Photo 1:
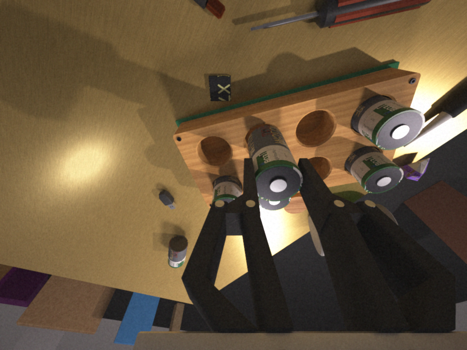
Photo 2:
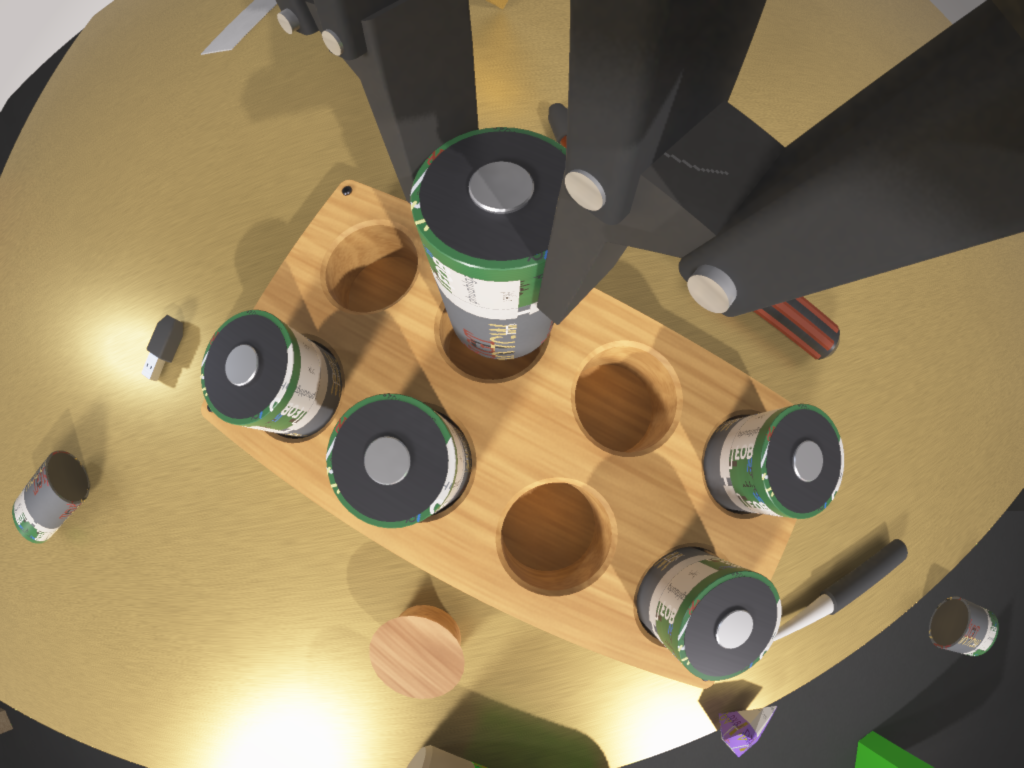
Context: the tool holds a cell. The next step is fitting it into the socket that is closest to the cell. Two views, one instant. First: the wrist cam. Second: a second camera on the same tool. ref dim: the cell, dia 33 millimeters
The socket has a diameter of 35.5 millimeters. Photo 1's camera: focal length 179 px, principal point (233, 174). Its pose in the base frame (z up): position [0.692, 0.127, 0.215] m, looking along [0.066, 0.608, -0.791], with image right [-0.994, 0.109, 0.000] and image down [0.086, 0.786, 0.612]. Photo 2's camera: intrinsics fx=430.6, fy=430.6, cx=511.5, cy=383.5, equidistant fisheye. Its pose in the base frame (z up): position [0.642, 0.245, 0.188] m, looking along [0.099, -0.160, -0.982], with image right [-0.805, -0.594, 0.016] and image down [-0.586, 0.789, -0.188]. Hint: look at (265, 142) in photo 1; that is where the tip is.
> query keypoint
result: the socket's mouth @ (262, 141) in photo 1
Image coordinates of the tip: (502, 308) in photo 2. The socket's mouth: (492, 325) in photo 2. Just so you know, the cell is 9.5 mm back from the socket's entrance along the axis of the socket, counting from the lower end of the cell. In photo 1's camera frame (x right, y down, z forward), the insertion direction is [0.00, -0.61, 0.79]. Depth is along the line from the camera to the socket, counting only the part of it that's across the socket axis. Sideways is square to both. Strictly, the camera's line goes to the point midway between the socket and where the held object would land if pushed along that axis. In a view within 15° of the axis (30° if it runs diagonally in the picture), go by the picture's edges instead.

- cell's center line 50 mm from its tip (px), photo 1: (274, 174)
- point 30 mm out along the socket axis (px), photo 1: (267, 157)
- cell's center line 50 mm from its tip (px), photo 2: (501, 220)
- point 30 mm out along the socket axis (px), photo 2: (489, 289)
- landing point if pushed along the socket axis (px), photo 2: (502, 318)
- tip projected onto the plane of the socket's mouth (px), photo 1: (263, 137)

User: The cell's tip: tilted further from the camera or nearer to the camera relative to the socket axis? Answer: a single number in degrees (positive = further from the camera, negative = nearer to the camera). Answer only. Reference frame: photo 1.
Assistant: 0

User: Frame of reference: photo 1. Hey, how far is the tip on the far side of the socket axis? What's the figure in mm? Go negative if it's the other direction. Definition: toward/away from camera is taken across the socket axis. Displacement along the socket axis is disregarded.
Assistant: -3.7

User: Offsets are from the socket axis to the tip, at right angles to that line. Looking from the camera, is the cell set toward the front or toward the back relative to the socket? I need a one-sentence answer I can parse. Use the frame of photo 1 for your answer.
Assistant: It is set toward the front.

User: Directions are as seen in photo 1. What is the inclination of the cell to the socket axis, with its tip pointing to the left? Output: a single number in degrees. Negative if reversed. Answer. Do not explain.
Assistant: 0

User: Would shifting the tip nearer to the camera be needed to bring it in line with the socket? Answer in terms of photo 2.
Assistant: yes

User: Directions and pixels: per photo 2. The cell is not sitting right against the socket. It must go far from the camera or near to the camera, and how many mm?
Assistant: Near to the camera, by 2.4 mm.
